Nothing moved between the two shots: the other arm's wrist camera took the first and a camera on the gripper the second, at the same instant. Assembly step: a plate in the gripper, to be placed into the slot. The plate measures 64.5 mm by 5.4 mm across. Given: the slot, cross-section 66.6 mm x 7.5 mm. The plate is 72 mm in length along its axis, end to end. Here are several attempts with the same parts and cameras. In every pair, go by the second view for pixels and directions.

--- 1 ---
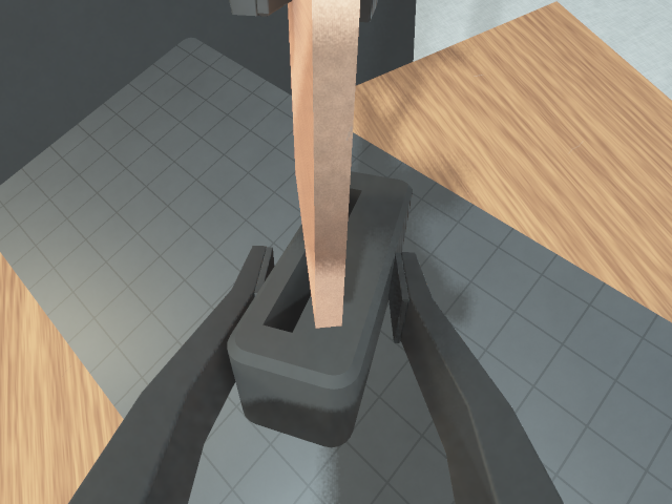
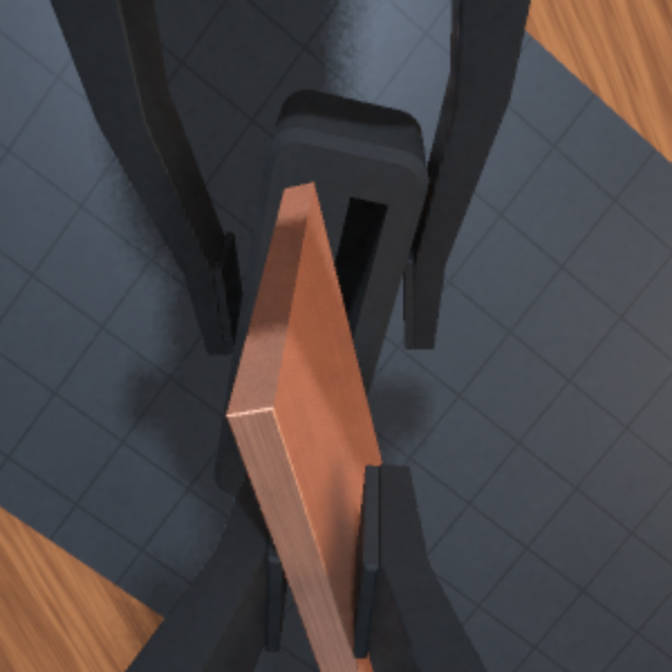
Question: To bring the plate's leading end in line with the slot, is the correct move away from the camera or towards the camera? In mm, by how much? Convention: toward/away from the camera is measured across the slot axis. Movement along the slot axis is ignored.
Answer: away, 7.6 mm
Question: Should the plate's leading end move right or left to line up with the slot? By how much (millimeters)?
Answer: left, 1.2 mm
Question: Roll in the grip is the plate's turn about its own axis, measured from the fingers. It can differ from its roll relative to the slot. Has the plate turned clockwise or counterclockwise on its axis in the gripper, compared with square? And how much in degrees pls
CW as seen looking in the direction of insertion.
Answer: counterclockwise, 16°

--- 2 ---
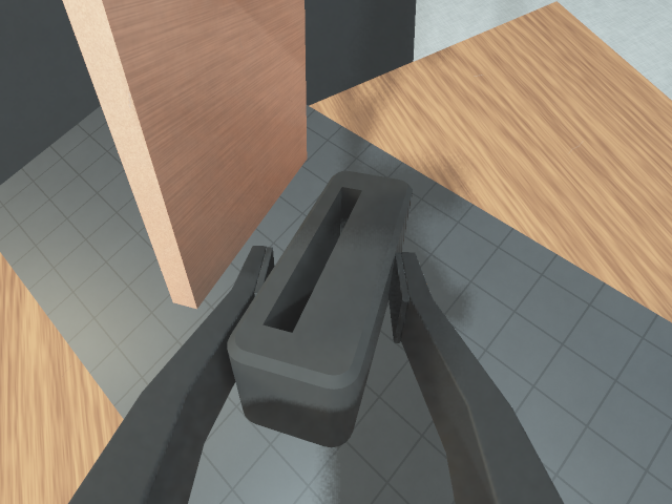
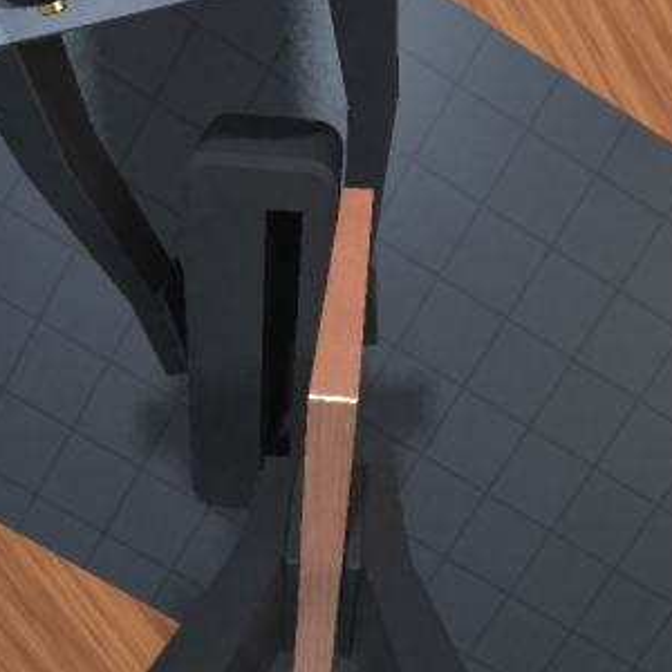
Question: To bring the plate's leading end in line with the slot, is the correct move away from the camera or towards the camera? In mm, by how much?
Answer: away, 12.3 mm
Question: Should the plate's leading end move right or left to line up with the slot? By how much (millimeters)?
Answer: left, 13.8 mm
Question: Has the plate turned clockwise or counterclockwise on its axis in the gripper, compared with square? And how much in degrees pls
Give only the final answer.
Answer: 0°

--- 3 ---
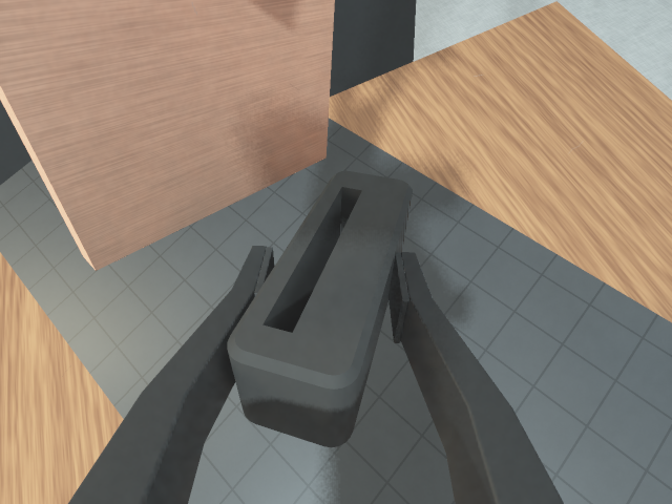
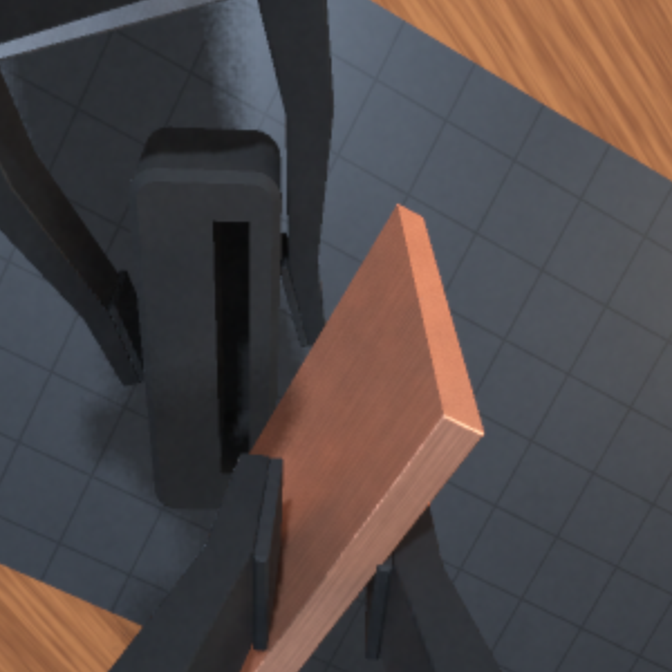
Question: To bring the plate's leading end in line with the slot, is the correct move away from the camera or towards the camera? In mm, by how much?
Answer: away, 14.8 mm
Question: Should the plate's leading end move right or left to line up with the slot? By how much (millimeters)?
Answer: left, 19.9 mm
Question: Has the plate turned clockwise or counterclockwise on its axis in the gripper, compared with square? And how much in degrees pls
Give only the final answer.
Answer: clockwise, 25°

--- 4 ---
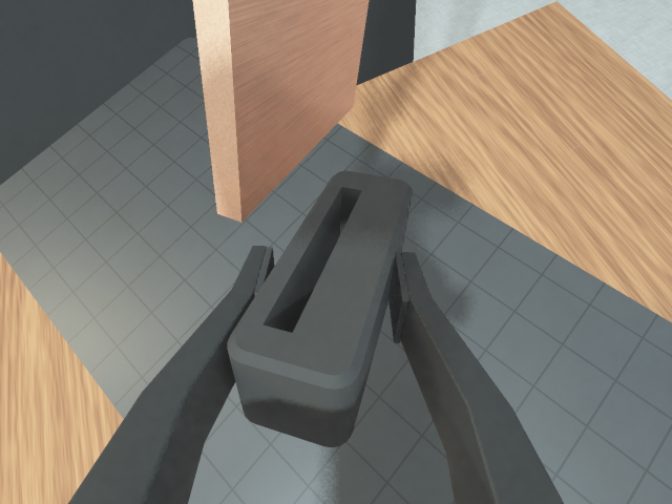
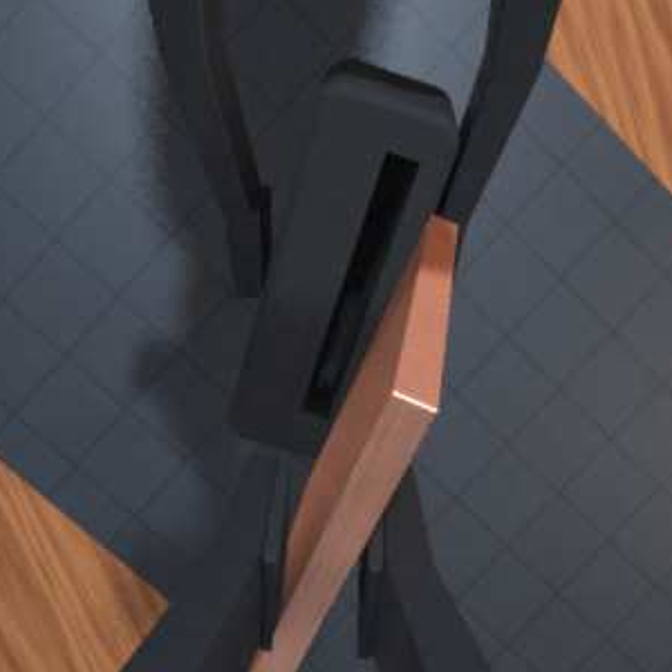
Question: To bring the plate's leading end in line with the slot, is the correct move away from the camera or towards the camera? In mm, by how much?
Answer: towards, 1.3 mm
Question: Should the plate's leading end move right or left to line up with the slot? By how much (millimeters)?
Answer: left, 5.7 mm
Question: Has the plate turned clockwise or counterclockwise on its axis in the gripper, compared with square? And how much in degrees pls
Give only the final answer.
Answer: clockwise, 18°

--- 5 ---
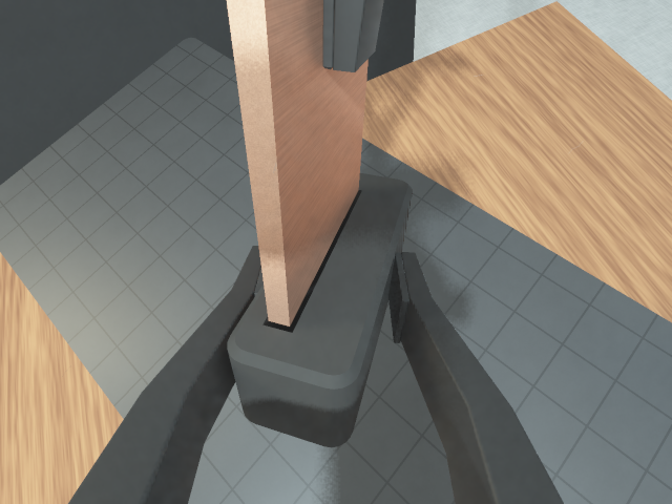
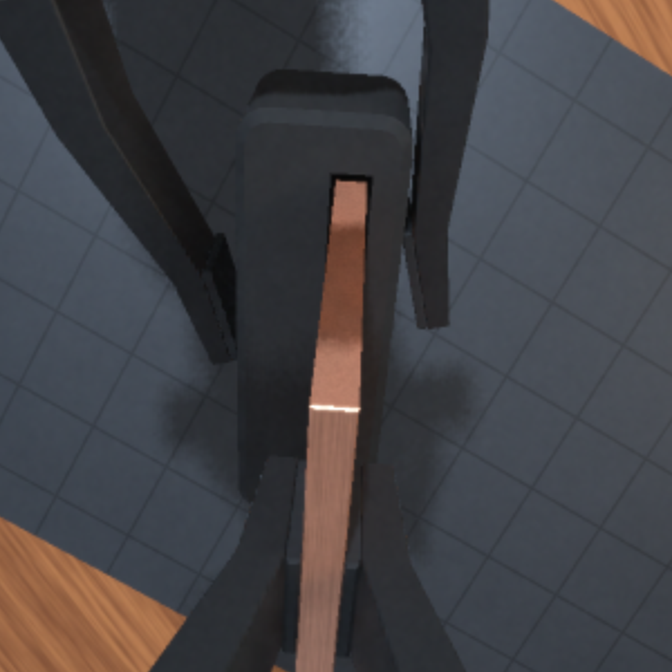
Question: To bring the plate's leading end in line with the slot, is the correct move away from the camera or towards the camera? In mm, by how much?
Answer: 0.0 mm
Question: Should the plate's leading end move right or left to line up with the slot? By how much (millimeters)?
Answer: 0.0 mm
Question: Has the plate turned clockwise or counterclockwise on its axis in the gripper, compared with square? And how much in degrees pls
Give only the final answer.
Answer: 0°

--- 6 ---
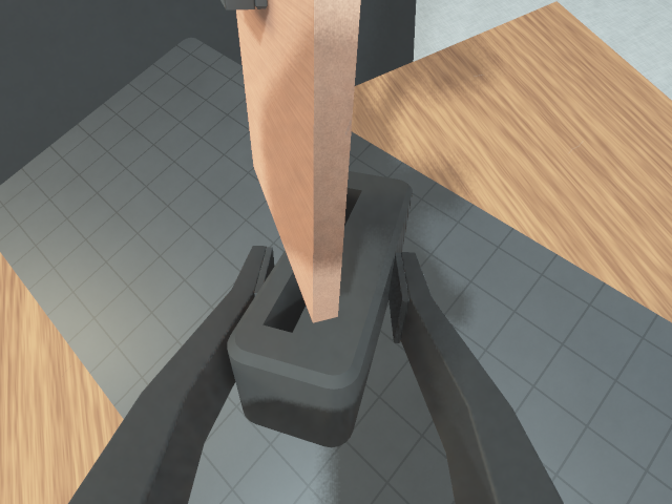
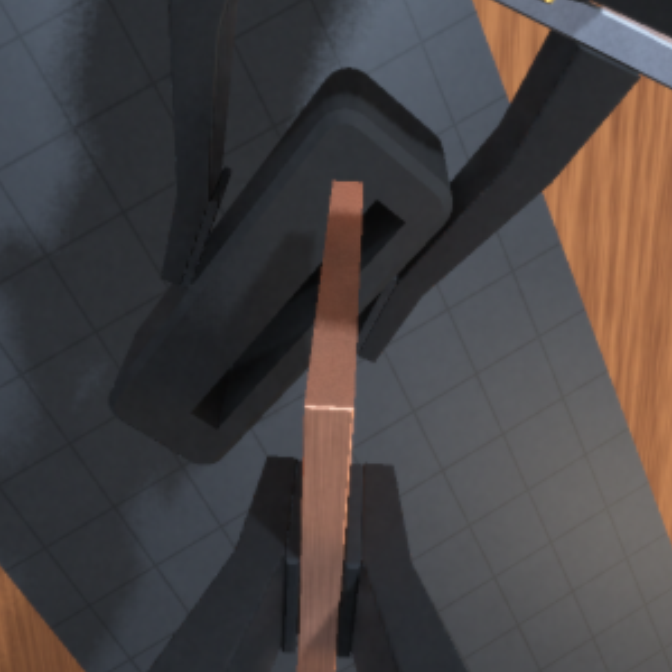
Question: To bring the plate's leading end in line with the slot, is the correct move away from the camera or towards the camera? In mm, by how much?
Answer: away, 4.9 mm
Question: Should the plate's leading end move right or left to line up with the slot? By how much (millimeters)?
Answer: left, 10.9 mm
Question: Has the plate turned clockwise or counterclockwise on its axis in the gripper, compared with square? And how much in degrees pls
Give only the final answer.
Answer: counterclockwise, 1°
